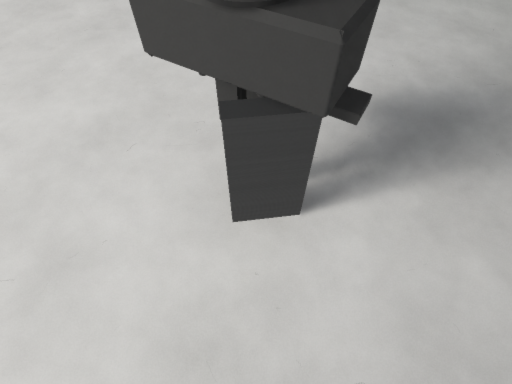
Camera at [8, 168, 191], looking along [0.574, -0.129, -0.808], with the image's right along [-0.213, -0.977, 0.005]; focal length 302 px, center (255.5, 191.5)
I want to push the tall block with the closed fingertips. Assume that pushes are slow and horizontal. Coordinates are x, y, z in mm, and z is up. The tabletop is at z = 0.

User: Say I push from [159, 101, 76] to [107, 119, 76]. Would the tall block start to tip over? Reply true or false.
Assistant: true
